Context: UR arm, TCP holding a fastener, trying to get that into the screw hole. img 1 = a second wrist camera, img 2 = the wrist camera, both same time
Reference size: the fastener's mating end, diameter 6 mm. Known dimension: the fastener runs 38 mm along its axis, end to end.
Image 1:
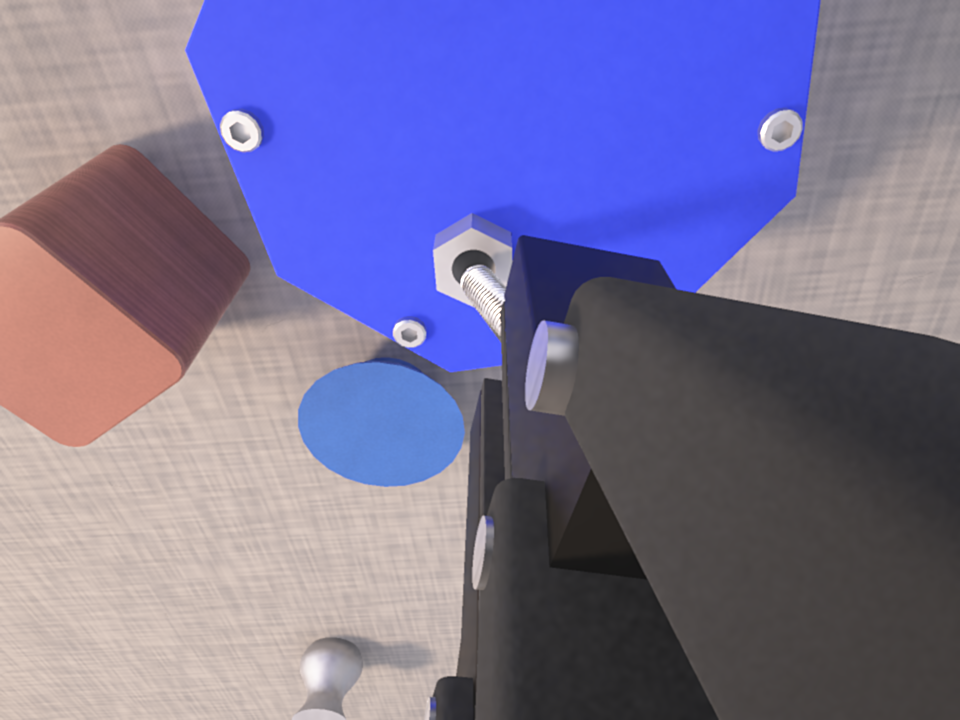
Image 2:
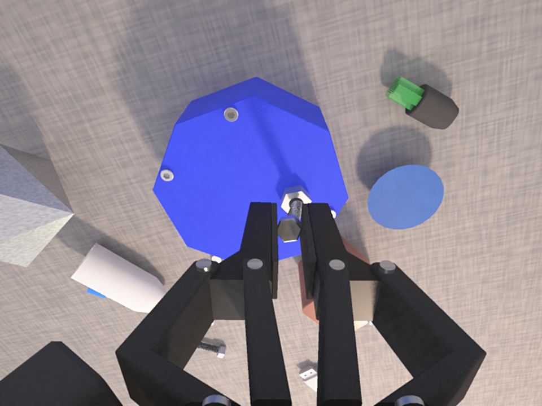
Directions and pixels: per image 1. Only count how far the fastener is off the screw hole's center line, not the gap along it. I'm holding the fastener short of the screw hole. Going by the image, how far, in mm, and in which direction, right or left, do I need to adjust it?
0.6 mm, left
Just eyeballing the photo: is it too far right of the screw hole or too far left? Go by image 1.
It's too far right.
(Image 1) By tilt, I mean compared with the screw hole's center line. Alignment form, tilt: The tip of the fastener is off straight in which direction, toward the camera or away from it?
The tip is off straight by 7° away from the camera.
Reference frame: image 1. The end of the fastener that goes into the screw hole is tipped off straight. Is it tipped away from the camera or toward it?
away
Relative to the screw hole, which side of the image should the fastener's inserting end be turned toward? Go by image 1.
Right
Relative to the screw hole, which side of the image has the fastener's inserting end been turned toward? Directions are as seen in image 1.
Left
